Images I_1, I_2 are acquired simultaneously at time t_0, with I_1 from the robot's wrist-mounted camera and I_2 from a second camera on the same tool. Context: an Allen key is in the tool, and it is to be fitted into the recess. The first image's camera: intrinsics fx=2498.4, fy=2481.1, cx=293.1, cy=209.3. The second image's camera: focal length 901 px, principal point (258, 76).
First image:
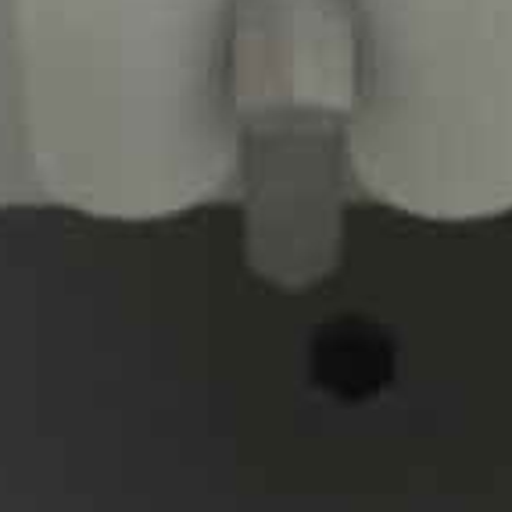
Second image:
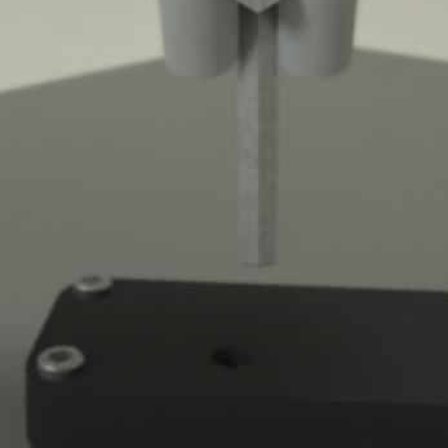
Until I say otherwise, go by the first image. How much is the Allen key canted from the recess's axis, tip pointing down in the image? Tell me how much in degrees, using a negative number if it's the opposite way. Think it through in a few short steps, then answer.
Tip at (293, 245)
30 mm back along its center line: (293, 115)
If it were straight, that would be at (267, 113)
The difference has a component of 2.2 px down in the image
At about 19.37 px/mm, that's 2.2 / 19.37 = 0.1 mm
Its top leans asin(0.1 / 30) = 0° that way
Answer: 0
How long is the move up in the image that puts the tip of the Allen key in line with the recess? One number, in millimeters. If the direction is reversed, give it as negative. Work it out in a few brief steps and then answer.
Tip at (293, 245), recess at (352, 356)
Gap along the axis ≈ 17.5 mm
Pushed straight in, it lands at (304, 301)
Its miss has a component of 56.1 px up in the image
Scale that way ≈ 14.43 px/mm
Offset = 56.1 / 14.43 = 3.9 mm
Answer: -3.9
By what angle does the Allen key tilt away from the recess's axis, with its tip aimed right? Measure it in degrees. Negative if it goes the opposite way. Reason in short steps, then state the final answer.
Tip at (293, 245)
30 mm back along its center line: (293, 115)
If it were straight, that would be at (267, 113)
The difference has a component of 25.7 px right
At about 20.22 px/mm, that's 25.7 / 20.22 = 1.3 mm
Its top leans asin(1.3 / 30) = 2° that way, so its tip points left
Answer: -2
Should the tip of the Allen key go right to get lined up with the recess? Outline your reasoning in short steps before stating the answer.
Tip at (293, 245), recess at (352, 356)
Gap along the axis ≈ 17.5 mm
Pushed straight in, it lands at (304, 301)
Its miss has a component of 48.2 px left
Scale that way ≈ 14.77 px/mm
Offset = 48.2 / 14.77 = 3.3 mm
Answer: Yes
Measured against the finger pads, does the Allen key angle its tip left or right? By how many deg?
0°
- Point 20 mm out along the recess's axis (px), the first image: (346, 298)
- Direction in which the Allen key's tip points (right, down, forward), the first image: [0.00, 0.23, 0.97]
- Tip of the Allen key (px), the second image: (258, 259)
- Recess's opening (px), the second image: (231, 356)
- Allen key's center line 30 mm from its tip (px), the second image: (258, 52)
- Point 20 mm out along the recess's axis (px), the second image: (236, 231)
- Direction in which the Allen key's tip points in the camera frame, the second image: [0.00, 0.98, 0.21]
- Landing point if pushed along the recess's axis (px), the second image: (253, 371)
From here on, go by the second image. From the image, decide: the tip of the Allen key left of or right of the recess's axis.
Right
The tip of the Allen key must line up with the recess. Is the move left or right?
Left
